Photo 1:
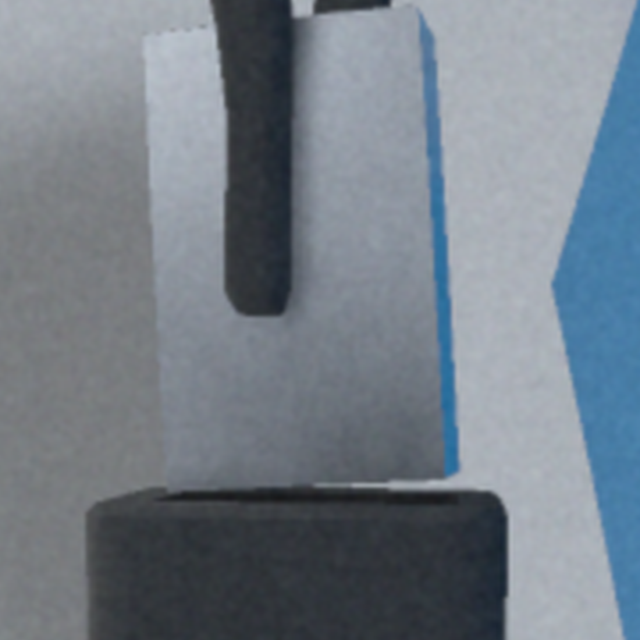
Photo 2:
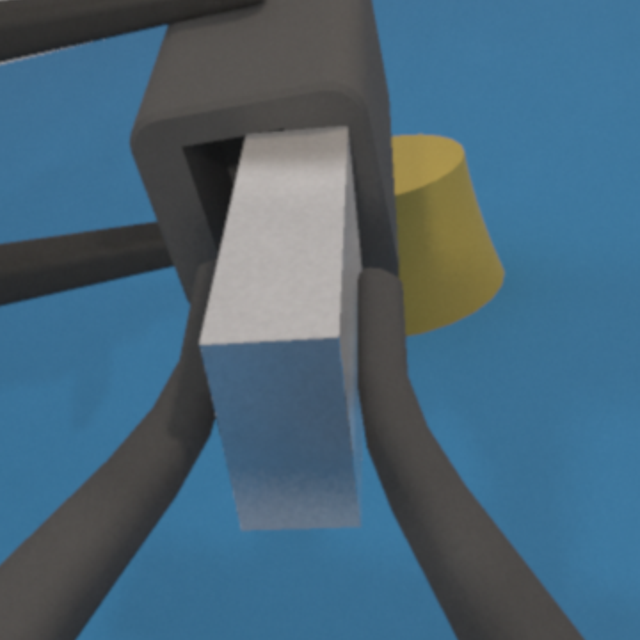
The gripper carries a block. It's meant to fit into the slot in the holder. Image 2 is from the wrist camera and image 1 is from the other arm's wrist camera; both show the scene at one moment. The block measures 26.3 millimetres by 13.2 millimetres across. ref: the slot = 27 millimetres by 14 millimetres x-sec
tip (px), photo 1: (317, 482)
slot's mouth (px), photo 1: (310, 497)
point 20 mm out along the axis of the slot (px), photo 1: (311, 279)
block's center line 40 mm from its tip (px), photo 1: (295, 72)
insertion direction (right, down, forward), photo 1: [-0.01, 1.00, 0.08]
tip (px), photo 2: (308, 216)
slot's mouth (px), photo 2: (257, 220)
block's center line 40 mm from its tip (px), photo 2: (288, 415)
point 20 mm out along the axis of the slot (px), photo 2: (245, 313)
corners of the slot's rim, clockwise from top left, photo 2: (181, 146), (284, 128), (325, 288), (234, 301)
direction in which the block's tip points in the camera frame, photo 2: [0.07, -0.59, 0.80]
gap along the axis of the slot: 1 mm
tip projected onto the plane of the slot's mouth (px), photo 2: (308, 212)
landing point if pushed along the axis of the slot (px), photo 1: (317, 493)

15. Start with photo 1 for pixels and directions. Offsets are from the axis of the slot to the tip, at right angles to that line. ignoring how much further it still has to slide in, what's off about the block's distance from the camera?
it's too far

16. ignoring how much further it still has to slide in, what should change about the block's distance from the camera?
make it closer

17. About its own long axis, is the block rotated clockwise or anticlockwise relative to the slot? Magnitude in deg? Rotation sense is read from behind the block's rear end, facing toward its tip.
clockwise, 5.6°

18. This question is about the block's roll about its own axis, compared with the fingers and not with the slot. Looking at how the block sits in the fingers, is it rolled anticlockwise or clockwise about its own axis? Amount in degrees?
anticlockwise, 9.9°

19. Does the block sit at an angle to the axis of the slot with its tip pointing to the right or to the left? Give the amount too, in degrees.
right, 3.6°

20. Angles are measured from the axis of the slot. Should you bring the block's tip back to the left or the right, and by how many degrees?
The left, 3.6°

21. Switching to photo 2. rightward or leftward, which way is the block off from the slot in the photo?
rightward
